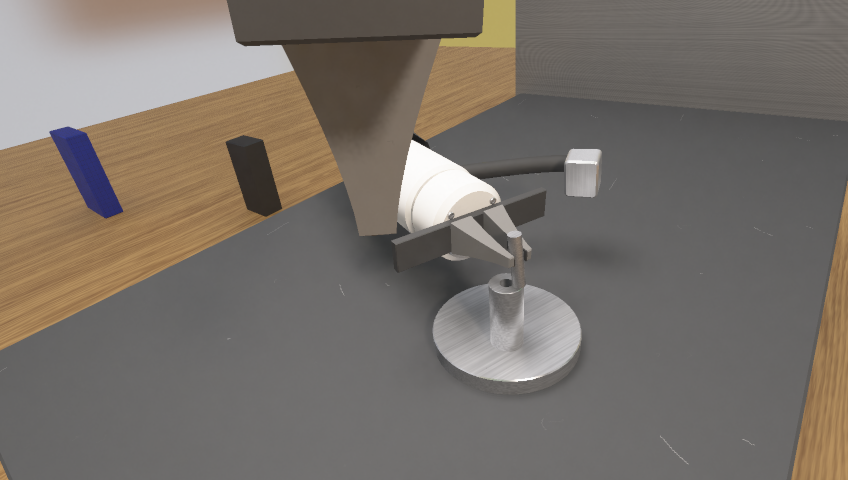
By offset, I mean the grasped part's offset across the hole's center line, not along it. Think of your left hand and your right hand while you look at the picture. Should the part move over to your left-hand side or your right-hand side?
It should move over to the left-hand side.
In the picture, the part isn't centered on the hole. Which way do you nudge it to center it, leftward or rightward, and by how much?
Leftward, 8.0 mm
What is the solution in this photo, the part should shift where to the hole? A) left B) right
A
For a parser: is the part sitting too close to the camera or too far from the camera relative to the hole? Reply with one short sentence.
It is too close to the camera.
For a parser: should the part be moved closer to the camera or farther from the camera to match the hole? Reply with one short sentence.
It should be moved farther from the camera.
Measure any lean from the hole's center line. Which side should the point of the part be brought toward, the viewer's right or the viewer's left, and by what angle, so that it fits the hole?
The viewer's left, 4.4°
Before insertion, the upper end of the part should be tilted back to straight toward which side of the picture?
Right
